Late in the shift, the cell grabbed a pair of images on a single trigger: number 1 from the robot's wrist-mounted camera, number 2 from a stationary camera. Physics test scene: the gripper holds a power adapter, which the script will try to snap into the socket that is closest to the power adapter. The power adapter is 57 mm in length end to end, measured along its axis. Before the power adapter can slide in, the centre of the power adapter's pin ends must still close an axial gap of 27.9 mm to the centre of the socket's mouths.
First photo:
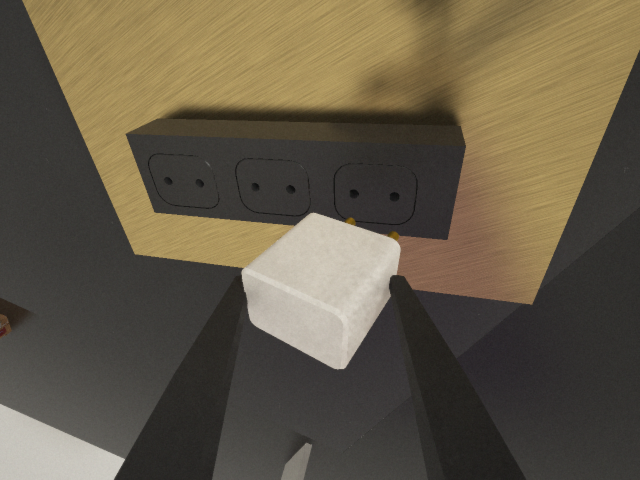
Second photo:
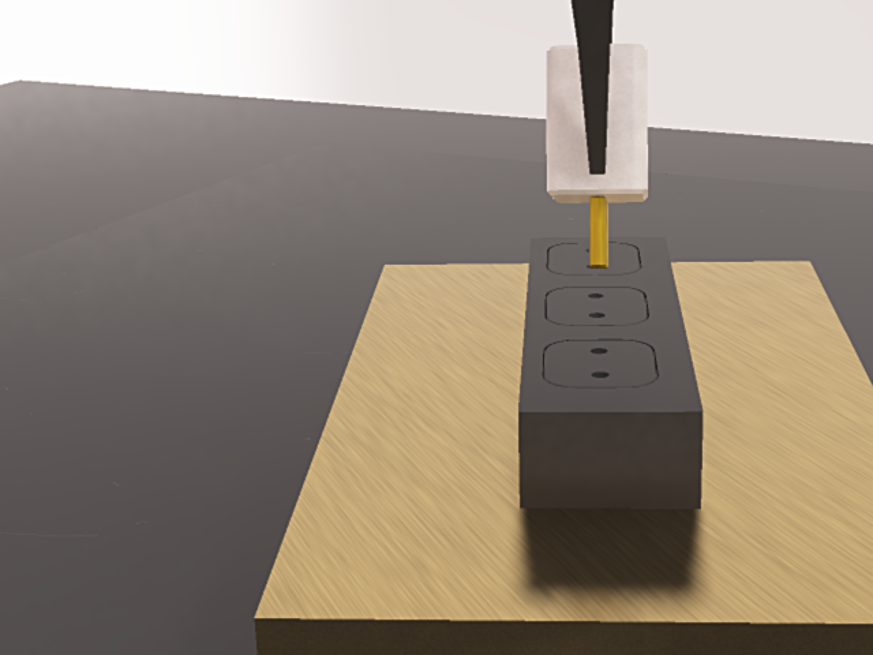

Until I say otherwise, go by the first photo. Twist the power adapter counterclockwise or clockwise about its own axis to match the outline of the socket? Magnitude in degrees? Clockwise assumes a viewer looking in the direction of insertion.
Counterclockwise, 3 degrees

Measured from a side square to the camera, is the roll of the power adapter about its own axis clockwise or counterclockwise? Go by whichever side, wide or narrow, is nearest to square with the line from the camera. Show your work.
Across its tip, its midline runs from (347, 220) to (399, 236)
Square to the camera, that would run from (350, 209) to (394, 247)
So it's rolled about 29° counterclockwise
Answer: Counterclockwise

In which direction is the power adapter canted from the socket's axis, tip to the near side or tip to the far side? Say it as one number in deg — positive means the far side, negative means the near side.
-3

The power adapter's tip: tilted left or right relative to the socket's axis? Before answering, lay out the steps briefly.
Tip at (372, 228)
50 mm back along its center line: (303, 306)
If it were straight, that would be at (351, 320)
The difference has a component of 51.0 px left
At about 3.34 px/mm, that's 51.0 / 3.34 = 15.3 mm
Its tail end leans asin(15.3 / 50) = 18° that way, so its tip points right
Answer: Right
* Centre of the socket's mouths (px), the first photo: (373, 195)
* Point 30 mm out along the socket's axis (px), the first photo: (365, 230)
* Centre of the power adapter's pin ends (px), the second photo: (599, 267)
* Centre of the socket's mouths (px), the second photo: (599, 362)
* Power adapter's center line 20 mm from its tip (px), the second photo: (598, 192)
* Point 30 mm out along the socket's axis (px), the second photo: (599, 257)
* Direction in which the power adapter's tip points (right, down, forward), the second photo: [0.01, 1.00, 0.01]
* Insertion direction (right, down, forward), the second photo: [0.03, 0.95, 0.32]
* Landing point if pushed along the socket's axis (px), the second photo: (599, 365)
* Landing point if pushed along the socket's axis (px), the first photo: (379, 196)

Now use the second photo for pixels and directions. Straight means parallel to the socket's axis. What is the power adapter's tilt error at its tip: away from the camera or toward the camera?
The tip is off by 18° toward the camera.

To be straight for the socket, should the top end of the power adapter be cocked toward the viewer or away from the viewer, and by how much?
Toward the viewer, 18°

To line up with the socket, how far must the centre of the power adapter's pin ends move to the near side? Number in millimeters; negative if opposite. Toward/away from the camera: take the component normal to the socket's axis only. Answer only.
-2.6

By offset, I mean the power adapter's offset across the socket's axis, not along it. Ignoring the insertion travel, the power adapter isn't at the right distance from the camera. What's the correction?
Move it farther from the camera.
